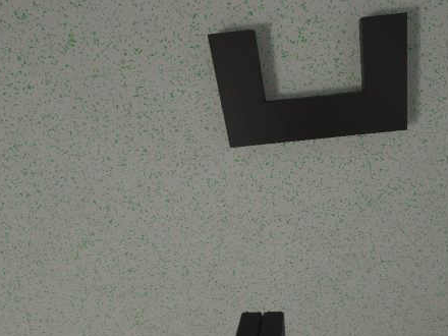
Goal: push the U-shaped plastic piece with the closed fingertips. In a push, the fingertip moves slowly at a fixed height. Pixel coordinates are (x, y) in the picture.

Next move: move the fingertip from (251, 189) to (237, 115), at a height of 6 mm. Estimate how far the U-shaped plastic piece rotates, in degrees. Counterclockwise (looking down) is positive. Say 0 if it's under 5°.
-19
